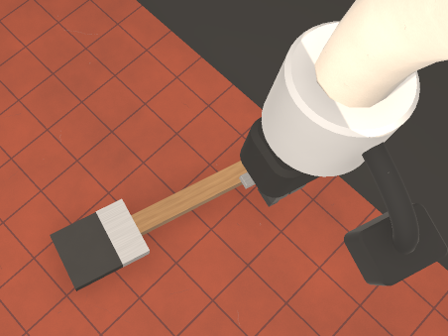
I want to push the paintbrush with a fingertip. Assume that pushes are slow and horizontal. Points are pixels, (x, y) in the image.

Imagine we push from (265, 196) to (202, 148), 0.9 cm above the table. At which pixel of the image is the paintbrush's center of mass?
(139, 223)

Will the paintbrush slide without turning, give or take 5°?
No.
